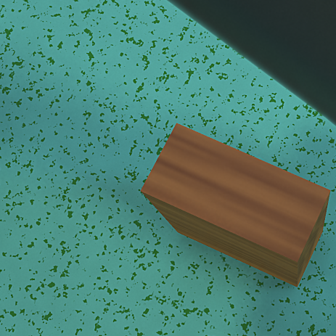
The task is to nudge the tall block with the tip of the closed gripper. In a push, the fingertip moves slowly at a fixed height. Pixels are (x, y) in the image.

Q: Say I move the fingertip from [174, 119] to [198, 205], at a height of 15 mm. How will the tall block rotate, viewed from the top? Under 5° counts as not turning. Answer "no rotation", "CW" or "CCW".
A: CCW
